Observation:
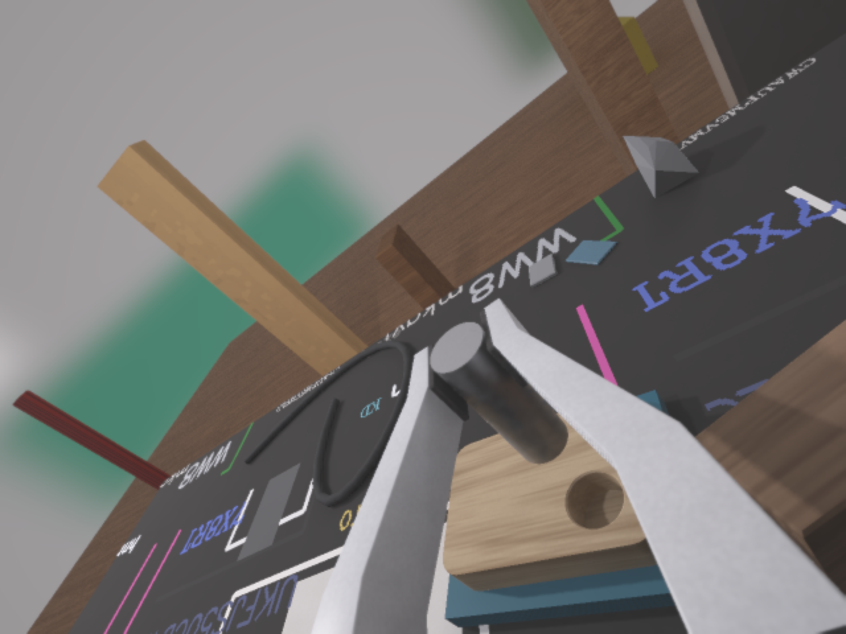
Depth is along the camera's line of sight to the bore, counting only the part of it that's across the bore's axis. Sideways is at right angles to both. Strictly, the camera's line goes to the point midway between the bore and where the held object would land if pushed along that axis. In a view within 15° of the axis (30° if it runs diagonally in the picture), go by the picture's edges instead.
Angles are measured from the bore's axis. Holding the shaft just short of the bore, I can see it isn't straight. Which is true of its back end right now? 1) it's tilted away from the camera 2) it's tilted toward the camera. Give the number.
2
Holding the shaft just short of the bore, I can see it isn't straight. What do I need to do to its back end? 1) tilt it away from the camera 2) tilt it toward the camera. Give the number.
1
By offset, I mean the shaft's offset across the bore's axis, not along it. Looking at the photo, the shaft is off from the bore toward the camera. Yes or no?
No
